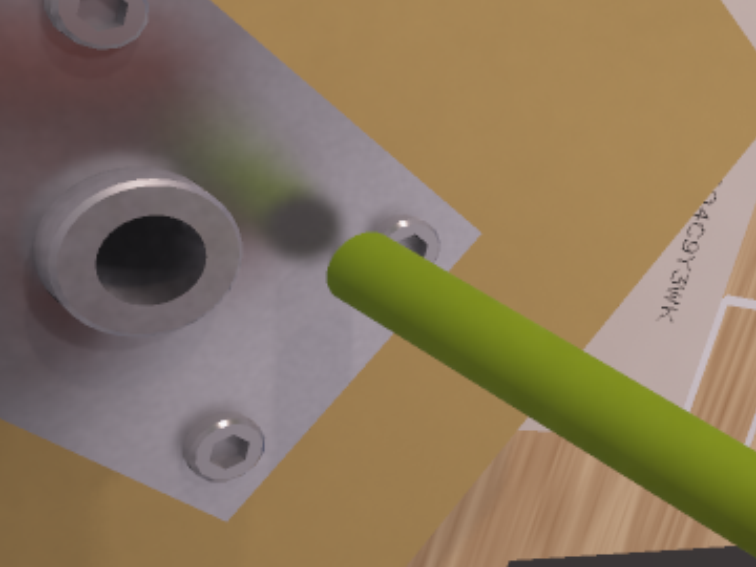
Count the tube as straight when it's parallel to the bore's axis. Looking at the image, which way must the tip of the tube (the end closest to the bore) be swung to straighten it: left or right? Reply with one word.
right
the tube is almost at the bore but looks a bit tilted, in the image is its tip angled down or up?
its tip is angled up.
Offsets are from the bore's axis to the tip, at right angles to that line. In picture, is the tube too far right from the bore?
Yes
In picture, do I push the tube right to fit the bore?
No
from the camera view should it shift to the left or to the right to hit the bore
to the left
